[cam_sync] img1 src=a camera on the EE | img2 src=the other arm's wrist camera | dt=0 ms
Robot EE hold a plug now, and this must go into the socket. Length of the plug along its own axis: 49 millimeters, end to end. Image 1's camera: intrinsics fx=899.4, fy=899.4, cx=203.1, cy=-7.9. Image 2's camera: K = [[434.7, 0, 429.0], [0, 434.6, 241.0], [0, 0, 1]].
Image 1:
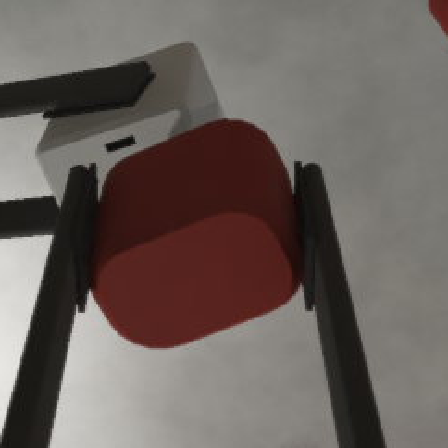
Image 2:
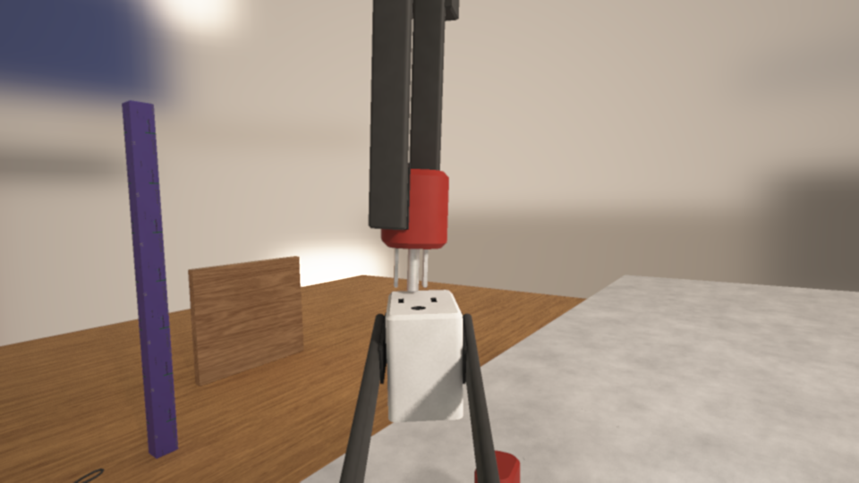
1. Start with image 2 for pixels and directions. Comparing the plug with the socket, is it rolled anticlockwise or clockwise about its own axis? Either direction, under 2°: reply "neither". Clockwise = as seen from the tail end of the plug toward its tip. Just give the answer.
Anticlockwise
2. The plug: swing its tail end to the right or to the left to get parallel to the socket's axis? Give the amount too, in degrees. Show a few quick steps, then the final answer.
Tip at (411, 288)
30 mm back along its center line: (413, 218)
If it were straight, that would be at (409, 218)
The difference has a component of 3.5 px to the right
At about 2.38 px/mm, that's 3.5 / 2.38 = 1.5 mm
Its tail end leans asin(1.5 / 30) = 3° that way, so its tip points to the left
So: Left, 3°
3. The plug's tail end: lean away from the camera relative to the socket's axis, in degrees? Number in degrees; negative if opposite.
2
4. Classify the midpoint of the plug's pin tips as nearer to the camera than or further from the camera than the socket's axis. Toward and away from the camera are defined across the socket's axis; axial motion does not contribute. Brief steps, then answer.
Image 2: tip at (411, 288), socket at (417, 303)
Image 1: tip at (197, 139), socket at (110, 174)
Let g be the gap along the axis, d the offset away from image 2's camera, and s the offset to the right in image 2
s ≈ -2.6 mm
In image 2 it looks 6.5 mm out along the axis: 0.97 g + 0.26 d = 6.5
In image 1 it looks 16.5 mm across the axis (right is positive): 0.81 d + 0.58 s = 16.5
Solving: g = 0.7 mm, d = 22.2 mm
So: Further
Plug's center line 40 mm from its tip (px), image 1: (195, 249)
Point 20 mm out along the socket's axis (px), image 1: (95, 222)
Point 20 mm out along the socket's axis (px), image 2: (416, 251)
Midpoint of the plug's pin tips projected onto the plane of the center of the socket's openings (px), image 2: (411, 290)
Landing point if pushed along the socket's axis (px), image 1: (197, 138)
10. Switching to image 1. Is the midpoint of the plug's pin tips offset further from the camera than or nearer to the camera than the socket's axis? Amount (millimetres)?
Nearer, 13.7 mm
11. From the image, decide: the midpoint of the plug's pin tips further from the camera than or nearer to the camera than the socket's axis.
Nearer
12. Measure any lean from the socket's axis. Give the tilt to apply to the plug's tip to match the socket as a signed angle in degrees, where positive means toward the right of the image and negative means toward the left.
+3°
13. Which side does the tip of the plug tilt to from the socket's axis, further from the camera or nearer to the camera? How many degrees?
Nearer, 1°
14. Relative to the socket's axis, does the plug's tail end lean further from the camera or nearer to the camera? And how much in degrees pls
Further, 1°
